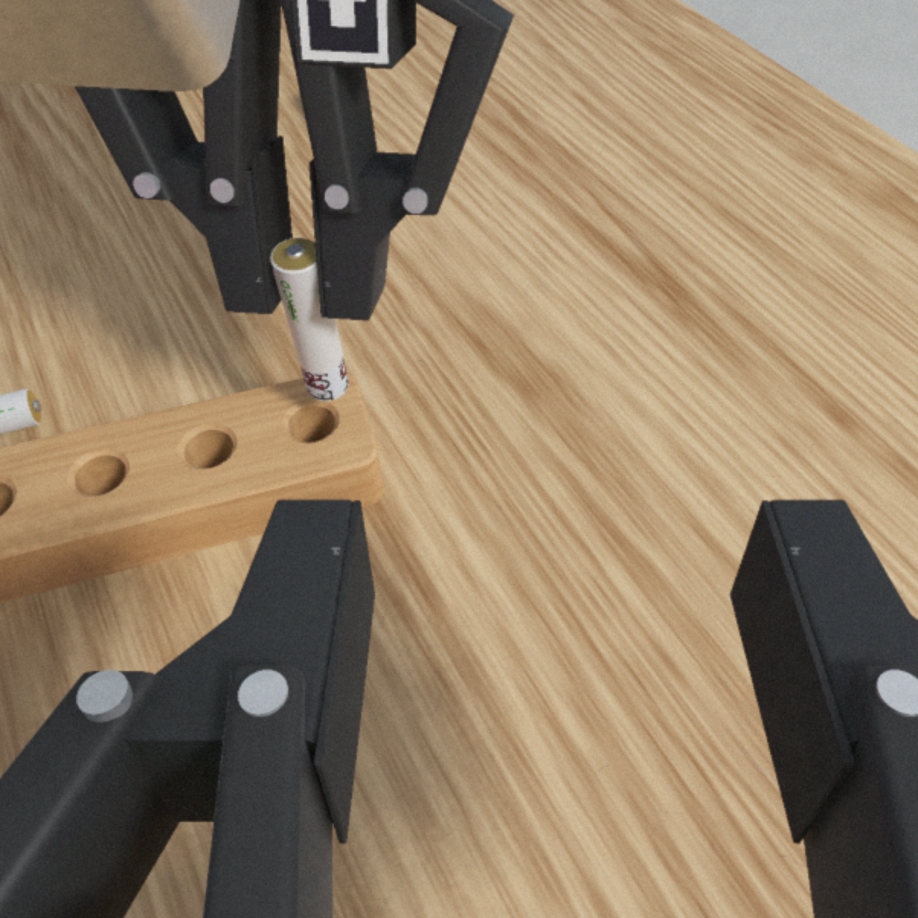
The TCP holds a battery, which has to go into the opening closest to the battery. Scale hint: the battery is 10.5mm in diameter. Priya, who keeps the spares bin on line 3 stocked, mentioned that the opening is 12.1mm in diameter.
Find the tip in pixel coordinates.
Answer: (327, 385)
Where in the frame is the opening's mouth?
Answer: (311, 420)
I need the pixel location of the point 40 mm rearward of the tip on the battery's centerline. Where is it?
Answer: (299, 268)
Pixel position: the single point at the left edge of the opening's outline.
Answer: (287, 426)
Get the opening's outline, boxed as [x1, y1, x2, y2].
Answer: [287, 402, 334, 439]
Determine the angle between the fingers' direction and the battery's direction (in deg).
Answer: 22.3°
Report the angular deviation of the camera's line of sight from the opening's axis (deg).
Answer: 40.1°
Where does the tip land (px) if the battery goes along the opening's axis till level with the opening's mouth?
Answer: (332, 408)
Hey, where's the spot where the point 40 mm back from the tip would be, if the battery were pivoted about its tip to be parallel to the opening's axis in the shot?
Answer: (300, 260)
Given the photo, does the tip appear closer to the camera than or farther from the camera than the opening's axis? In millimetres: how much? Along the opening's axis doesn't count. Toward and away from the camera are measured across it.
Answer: farther, 2 mm
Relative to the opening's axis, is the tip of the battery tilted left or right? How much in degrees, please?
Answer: right, 1.1°
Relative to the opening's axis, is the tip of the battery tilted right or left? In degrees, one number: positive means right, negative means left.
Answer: 1.1
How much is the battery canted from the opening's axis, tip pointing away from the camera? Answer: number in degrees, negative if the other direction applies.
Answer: 3.0
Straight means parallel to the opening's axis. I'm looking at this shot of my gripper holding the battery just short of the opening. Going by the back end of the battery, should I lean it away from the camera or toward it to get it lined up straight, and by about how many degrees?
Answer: Away from the camera, 3.0°
